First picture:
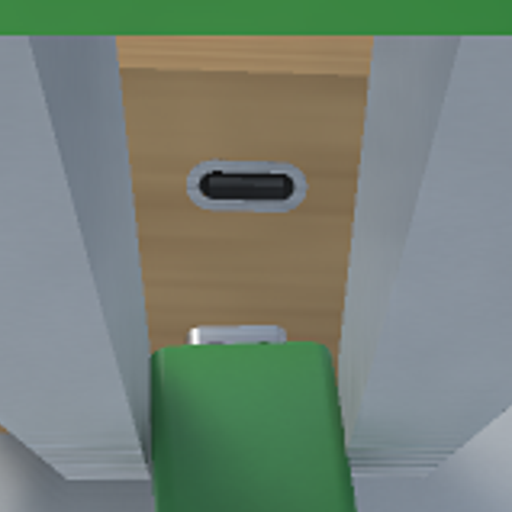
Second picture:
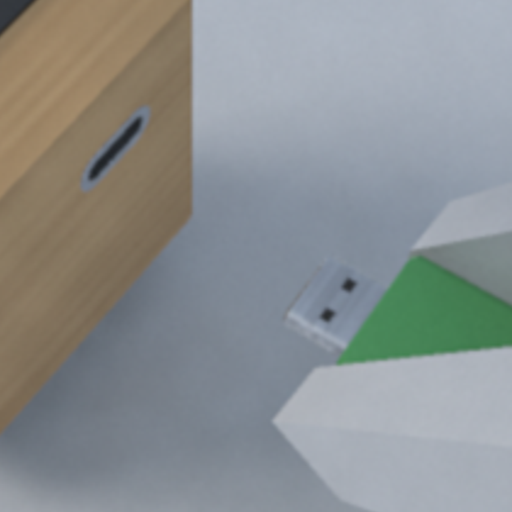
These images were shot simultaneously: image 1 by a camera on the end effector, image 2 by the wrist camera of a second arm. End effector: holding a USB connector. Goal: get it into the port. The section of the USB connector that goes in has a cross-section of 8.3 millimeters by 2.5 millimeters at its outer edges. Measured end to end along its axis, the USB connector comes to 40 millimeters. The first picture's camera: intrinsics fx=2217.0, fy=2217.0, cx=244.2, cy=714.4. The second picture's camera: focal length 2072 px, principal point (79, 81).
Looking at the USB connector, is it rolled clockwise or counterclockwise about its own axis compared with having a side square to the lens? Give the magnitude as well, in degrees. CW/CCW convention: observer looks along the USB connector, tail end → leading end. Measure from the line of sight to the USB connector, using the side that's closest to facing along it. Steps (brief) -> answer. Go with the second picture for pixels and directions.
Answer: Across its leading end, its midline runs from (282, 322) to (330, 256)
Square to the camera, that would run from (284, 328) to (328, 249)
So it's rolled about 26° clockwise
Answer: Clockwise, 26°

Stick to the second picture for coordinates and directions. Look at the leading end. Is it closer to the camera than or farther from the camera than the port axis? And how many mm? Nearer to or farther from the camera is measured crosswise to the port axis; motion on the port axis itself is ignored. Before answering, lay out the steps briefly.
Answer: The second picture: leading end at (306, 289), port at (115, 148)
The first picture: leading end at (235, 337), port at (246, 186)
Let g be the gap along the axis, d the offset away from the second picture's camera, and s the offset downward in the second picture
s ≈ 1.8 mm
In the second picture it looks 21.5 mm out along the axis: 0.93 g + 0.37 d = 21.5
In the first picture it looks 12.0 mm out along the axis: 0.47 g + 0.81 d + 0.35 s = 12.0
Solving: g = 22.8 mm, d = 0.8 mm
Answer: Farther, 0.8 mm

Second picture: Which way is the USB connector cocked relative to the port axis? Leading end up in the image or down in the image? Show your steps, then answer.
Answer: Leading end at (306, 289)
10 mm back along its center line: (402, 343)
If it were straight, that would be at (399, 347)
The difference has a component of 4.3 px up in the image
At about 11.25 px/mm, that's 4.3 / 11.25 = 0.4 mm
Its tail end leans asin(0.4 / 10) = 2° that way, so its leading end points down in the image
Answer: Down

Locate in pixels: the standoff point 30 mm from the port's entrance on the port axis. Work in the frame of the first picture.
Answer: (252, 370)

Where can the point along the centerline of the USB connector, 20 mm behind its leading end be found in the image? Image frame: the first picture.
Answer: (250, 480)

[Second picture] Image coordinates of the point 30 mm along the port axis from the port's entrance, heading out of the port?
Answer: (381, 312)

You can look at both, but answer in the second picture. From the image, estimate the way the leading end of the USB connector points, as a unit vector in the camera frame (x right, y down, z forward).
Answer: [-0.81, -0.45, 0.38]

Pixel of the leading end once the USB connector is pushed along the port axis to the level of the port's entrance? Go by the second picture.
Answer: (108, 165)

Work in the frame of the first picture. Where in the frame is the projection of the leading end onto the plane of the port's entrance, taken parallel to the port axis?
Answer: (232, 201)
